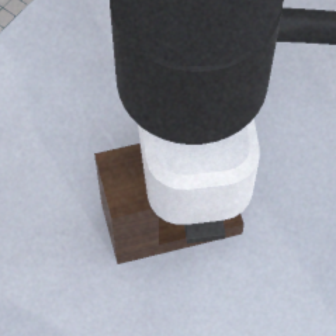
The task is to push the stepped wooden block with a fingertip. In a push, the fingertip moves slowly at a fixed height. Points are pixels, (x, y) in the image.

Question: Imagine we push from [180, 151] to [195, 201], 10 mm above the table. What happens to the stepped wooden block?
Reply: It slides, and turns clockwise by about 30° (seen from above).
